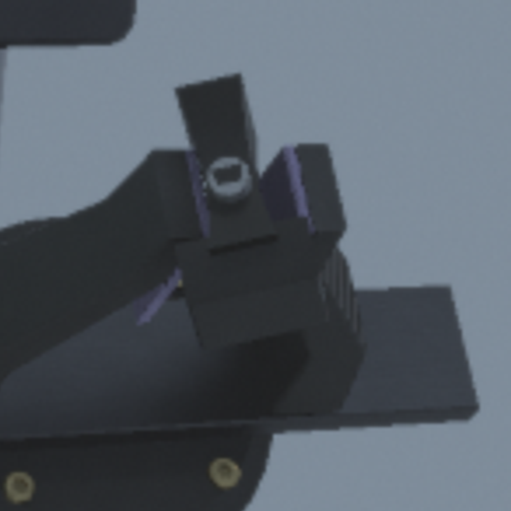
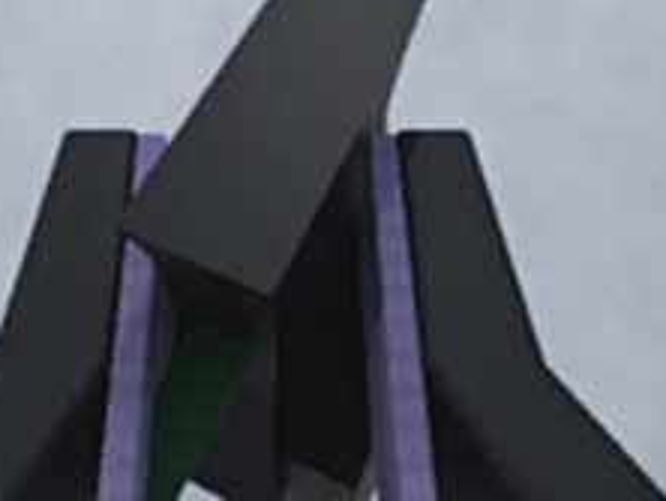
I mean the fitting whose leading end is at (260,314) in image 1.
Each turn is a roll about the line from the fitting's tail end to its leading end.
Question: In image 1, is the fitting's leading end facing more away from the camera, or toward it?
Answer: Toward

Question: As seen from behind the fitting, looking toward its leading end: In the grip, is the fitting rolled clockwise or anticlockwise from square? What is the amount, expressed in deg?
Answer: Clockwise, 26°

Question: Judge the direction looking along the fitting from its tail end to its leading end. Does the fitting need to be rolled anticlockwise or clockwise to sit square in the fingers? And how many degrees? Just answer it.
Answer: Anticlockwise, 26°
